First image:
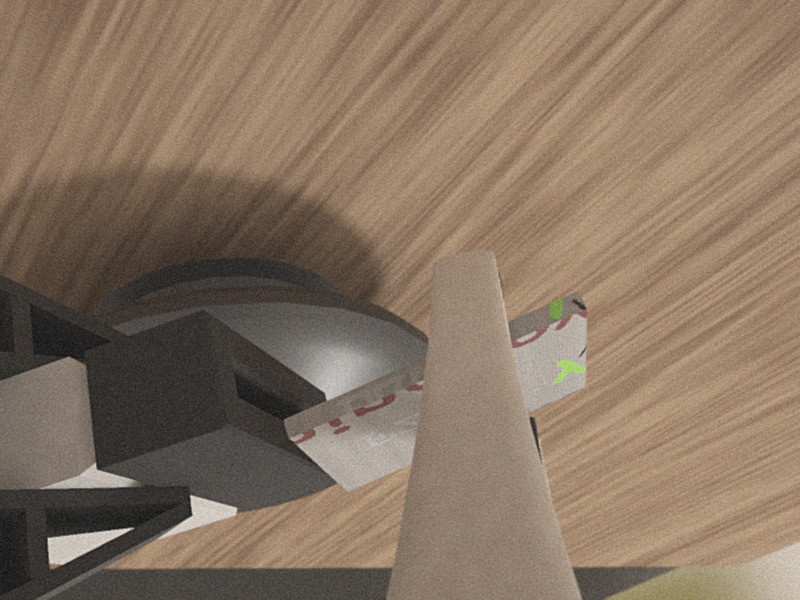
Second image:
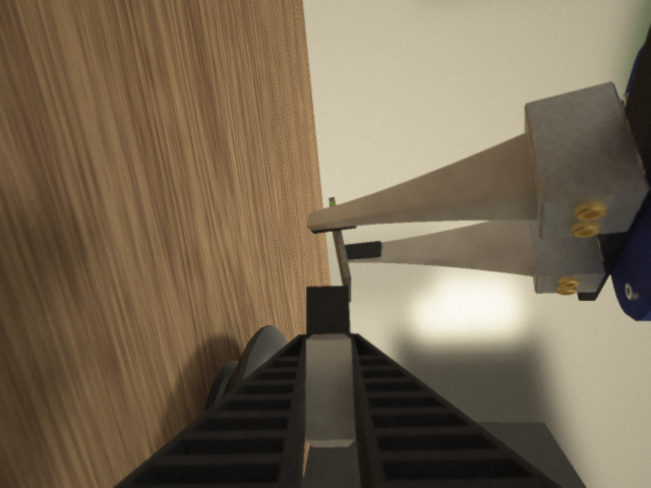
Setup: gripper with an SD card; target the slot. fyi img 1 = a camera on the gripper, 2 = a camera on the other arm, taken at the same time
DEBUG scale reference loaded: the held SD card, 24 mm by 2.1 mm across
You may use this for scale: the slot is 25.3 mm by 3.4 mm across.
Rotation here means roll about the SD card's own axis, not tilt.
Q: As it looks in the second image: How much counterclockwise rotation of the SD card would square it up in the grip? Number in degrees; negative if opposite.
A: +23.1
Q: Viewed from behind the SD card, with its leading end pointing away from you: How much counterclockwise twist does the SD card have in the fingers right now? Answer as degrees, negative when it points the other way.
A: +23.1
